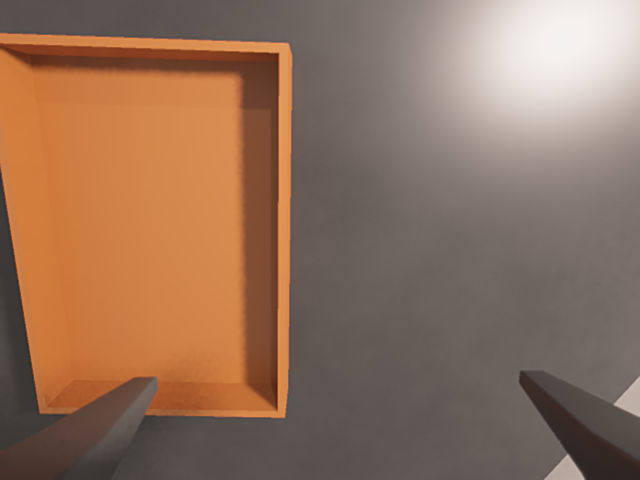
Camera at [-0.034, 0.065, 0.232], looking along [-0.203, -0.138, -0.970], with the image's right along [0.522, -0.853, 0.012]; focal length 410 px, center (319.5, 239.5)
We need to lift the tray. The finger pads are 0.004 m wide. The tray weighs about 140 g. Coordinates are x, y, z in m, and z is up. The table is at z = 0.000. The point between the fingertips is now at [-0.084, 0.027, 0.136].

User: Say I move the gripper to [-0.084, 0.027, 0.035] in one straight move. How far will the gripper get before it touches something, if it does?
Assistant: All the way
